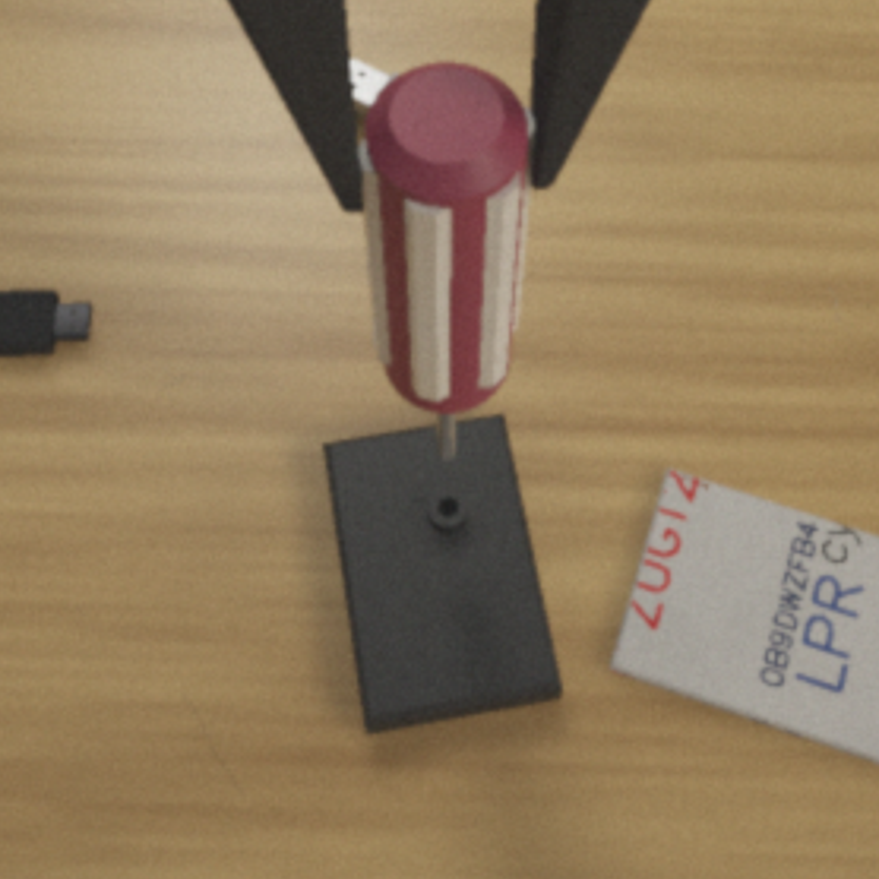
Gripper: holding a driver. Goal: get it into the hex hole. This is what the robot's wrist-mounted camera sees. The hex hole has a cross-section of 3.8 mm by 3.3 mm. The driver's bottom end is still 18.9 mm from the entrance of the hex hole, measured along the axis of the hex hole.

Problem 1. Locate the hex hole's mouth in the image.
(447, 507)

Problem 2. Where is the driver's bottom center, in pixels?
(446, 452)

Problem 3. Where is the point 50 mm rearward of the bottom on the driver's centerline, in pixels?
(446, 324)

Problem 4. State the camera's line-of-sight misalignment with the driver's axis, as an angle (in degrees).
21.6°

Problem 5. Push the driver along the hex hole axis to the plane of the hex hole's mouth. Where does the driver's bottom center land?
(446, 491)

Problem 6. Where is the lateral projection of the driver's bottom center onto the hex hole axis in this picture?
(448, 468)

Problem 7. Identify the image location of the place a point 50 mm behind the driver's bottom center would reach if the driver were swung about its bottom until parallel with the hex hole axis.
(446, 324)

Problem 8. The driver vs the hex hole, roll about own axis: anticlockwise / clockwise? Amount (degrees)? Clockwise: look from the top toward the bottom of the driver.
Unclear from this view: probably between 26.0° clockwise and 18.0° anticlockwise. I'd look again from closer, or from another side.

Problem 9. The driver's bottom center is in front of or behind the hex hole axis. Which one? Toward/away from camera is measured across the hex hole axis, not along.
behind

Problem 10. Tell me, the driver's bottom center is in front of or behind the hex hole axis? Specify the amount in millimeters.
behind, 2.9 mm

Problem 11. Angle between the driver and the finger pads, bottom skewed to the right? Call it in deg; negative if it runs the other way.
0.0

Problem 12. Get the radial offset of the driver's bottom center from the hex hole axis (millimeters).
2.9 mm
